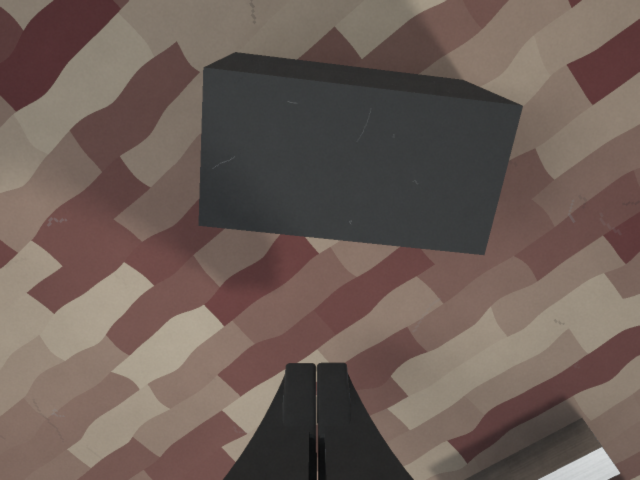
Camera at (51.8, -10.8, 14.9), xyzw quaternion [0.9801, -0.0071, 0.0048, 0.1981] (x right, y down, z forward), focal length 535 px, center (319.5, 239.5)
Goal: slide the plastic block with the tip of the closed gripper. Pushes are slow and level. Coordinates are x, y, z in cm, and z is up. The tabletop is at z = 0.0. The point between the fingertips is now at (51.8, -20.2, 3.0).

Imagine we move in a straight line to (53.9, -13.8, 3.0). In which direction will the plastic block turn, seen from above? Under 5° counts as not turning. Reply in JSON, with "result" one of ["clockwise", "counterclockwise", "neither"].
{"result": "counterclockwise"}

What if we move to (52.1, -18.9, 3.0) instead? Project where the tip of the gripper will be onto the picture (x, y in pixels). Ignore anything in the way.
(328, 346)

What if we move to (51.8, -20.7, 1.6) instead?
(316, 370)
